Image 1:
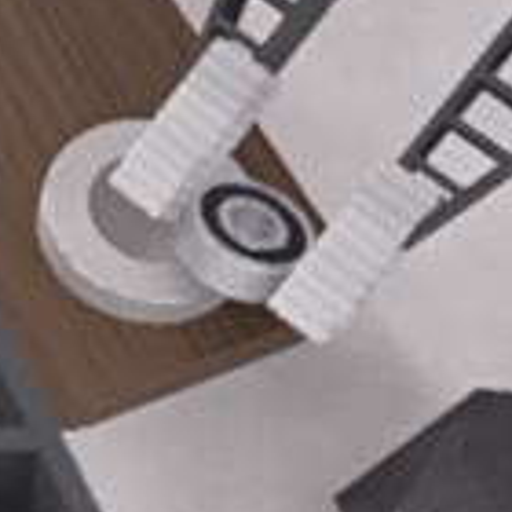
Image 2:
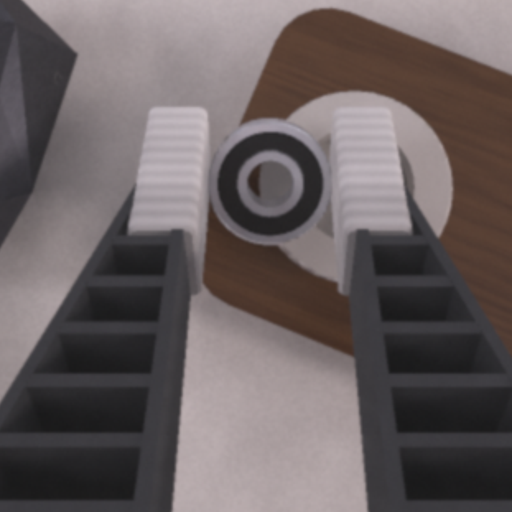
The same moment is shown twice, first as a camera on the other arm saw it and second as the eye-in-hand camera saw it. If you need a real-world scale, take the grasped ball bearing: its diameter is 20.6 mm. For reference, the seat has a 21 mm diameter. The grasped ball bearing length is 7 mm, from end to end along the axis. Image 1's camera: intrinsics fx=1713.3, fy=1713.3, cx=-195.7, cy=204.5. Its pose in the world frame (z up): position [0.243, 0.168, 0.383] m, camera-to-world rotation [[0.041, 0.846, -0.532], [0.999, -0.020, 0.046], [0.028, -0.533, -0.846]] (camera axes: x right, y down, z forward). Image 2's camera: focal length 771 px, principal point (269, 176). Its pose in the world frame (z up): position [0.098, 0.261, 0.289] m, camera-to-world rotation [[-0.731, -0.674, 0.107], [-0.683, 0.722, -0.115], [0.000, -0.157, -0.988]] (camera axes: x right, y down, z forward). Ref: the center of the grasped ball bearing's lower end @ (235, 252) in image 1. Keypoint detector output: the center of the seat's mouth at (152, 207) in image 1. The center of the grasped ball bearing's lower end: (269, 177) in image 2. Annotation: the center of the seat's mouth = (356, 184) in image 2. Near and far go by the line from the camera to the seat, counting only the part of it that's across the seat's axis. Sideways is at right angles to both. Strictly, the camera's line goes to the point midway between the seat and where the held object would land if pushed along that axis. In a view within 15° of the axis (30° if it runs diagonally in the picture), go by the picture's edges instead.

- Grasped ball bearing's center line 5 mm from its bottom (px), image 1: (249, 230)
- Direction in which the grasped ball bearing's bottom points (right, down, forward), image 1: [-0.23, 0.71, 0.67]
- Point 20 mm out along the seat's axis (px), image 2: (370, 165)
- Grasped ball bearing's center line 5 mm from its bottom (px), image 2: (270, 182)
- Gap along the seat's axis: 5.0 mm
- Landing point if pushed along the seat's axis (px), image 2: (269, 181)
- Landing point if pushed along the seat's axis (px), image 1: (228, 269)
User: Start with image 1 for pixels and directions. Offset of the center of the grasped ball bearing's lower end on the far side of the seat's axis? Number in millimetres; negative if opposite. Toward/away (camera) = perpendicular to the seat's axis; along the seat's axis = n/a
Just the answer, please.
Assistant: -5.5
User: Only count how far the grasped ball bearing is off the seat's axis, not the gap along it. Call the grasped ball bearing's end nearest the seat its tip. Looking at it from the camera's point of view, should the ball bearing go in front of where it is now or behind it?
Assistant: behind
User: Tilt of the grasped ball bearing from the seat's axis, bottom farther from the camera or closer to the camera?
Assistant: Closer
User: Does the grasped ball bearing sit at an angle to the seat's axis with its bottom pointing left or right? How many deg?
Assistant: Left, 5°
